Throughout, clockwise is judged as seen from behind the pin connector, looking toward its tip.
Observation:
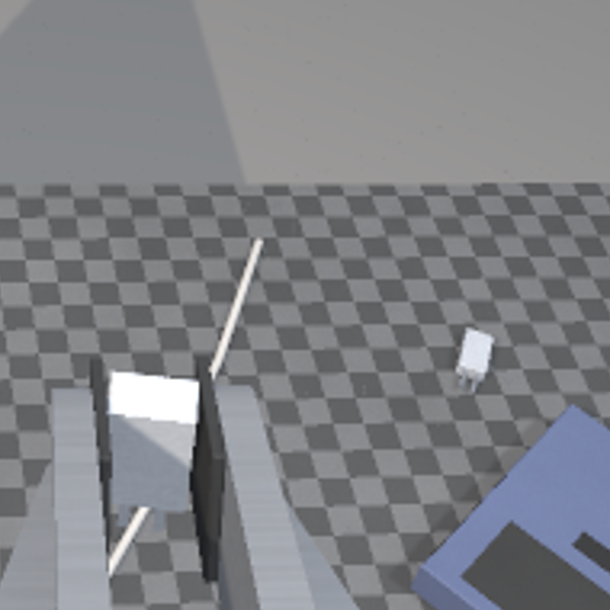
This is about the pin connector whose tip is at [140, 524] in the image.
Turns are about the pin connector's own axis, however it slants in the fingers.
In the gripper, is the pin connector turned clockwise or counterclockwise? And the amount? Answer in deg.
Clockwise, 9°
